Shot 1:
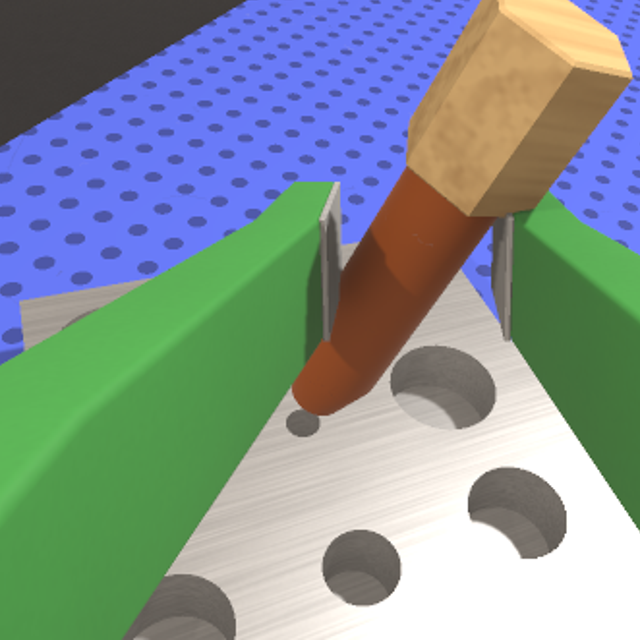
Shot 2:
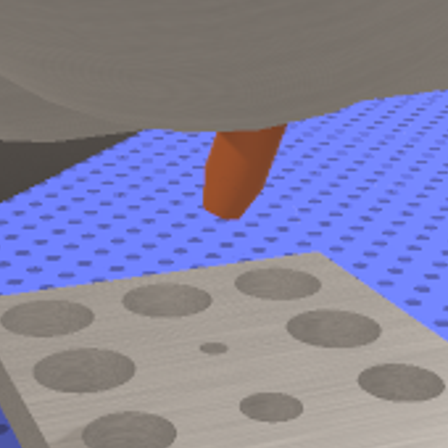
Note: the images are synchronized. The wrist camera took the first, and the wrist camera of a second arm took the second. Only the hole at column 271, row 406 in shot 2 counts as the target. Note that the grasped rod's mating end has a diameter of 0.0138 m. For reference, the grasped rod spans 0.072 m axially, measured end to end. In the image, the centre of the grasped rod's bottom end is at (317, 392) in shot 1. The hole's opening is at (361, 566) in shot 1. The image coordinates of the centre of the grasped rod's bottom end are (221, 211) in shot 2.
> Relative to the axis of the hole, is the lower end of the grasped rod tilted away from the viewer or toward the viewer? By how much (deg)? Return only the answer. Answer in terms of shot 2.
away, 2 degrees
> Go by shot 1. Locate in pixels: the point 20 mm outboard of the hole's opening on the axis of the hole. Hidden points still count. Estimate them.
(374, 505)
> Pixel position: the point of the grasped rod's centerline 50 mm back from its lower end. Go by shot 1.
(468, 166)
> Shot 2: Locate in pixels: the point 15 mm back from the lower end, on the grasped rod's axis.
(244, 148)
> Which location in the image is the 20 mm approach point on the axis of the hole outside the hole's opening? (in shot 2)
(274, 331)
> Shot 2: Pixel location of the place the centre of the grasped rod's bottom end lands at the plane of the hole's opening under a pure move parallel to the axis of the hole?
(218, 404)
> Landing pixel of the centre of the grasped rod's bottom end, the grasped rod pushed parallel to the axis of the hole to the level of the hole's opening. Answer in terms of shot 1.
(297, 559)
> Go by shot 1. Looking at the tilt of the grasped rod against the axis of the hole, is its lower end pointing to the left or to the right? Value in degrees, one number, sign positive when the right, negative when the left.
-19
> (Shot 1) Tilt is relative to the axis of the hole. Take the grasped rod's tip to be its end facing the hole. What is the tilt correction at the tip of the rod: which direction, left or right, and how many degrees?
Right, 19°
